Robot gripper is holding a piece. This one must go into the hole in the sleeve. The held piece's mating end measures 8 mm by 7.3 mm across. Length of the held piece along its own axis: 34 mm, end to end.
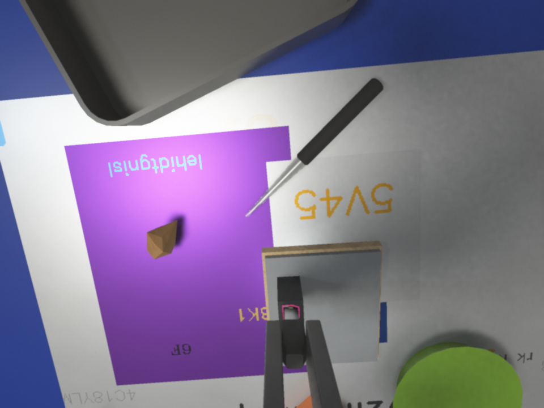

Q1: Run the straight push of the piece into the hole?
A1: No. Twist the piece 3° anticlockwise, as seen from its tail end. Then push it straight in.
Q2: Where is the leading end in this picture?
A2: (291, 314)
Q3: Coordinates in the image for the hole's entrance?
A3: (291, 312)
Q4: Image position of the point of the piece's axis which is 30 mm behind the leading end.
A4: (294, 355)
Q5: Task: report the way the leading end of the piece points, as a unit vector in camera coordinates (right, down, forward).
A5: [0.01, -0.32, 0.95]
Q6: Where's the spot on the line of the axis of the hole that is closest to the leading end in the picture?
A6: (291, 314)
